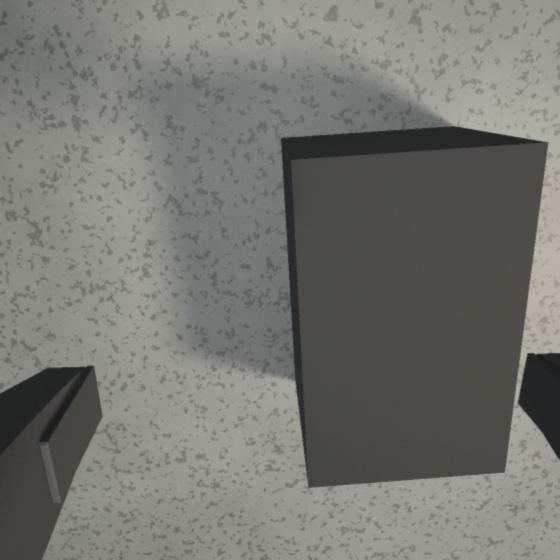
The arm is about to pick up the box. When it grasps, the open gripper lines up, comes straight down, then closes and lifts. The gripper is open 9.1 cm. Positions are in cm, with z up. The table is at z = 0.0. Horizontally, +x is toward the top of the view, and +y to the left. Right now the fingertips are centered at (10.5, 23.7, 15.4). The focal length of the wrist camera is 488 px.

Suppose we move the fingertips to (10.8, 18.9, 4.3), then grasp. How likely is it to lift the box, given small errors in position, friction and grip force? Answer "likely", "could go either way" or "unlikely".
could go either way

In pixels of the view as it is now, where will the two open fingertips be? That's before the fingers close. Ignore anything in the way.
(293, 232) and (504, 228)

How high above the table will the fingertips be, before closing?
4.3 cm

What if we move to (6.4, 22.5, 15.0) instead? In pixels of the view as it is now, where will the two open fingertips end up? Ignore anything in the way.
(176, 519) and (534, 505)

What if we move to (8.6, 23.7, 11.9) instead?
(144, 377) and (452, 368)

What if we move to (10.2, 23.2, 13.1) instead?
(149, 346) and (496, 337)

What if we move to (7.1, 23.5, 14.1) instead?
(140, 470) and (483, 458)
